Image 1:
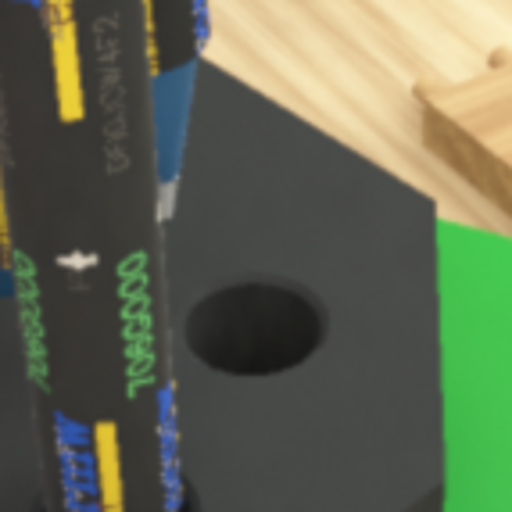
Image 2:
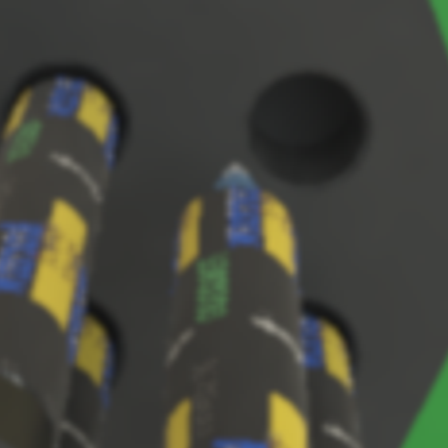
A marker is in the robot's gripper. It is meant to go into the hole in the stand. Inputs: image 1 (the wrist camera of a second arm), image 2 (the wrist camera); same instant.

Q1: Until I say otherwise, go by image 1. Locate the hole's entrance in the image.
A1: [252, 322]
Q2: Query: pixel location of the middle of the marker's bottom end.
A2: [165, 214]
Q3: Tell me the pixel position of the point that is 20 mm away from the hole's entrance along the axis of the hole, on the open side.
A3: [248, 191]
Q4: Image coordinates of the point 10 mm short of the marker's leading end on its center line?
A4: [157, 148]
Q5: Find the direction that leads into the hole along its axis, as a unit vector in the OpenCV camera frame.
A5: [0.03, 0.78, 0.63]
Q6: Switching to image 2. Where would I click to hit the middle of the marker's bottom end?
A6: [235, 170]
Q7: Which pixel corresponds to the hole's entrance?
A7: [306, 131]
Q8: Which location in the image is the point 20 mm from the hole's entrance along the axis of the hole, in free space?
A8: [313, 170]
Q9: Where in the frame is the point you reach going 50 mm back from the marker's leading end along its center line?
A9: [235, 323]
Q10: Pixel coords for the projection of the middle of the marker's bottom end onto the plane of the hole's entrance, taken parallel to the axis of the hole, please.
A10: [234, 141]
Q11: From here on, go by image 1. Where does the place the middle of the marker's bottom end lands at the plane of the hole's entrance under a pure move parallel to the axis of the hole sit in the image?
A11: [171, 308]
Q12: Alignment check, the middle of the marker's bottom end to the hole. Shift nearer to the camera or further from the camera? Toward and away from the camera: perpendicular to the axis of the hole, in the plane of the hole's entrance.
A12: Nearer
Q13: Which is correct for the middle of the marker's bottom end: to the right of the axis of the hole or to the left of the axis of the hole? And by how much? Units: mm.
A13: Left, 10 mm
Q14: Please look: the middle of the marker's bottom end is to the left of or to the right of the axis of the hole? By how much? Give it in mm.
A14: Left, 10 mm
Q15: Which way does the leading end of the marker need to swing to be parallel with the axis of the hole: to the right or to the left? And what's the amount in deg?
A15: Left, 2°
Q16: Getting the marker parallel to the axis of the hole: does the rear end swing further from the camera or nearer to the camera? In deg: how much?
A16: Further, 3°
